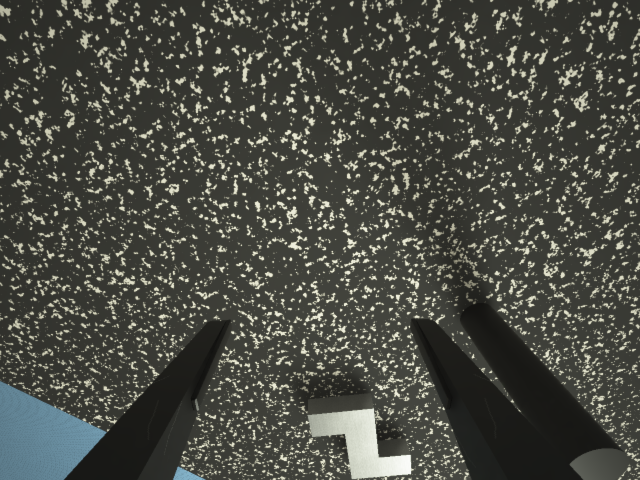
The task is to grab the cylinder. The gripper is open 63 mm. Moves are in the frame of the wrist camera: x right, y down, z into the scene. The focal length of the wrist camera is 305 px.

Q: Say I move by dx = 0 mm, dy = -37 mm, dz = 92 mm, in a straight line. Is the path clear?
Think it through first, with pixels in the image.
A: Path of the gripper's tip: (321, 323) to (320, 229)
Height above the table: 107 mm to 8 mm
Nothing is in the way.
Answer: Yes
